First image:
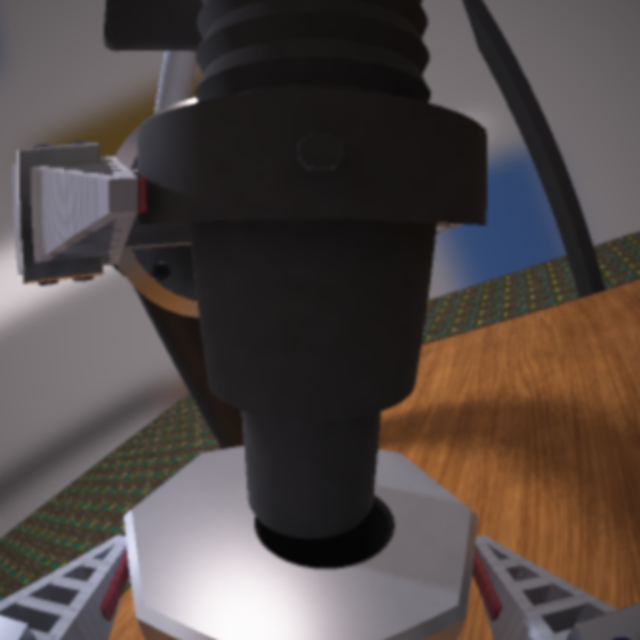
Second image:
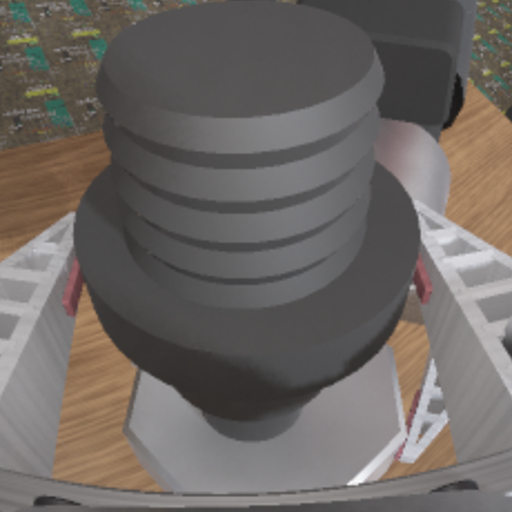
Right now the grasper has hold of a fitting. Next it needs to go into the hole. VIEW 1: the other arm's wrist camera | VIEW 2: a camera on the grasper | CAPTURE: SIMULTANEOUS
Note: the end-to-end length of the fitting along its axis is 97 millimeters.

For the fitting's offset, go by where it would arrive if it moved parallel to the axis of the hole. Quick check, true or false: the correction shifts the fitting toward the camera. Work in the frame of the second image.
False
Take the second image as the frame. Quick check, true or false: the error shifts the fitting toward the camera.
True
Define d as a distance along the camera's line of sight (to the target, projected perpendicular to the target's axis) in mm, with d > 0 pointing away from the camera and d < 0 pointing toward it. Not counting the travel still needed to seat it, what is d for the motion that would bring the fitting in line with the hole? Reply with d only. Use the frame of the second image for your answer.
5
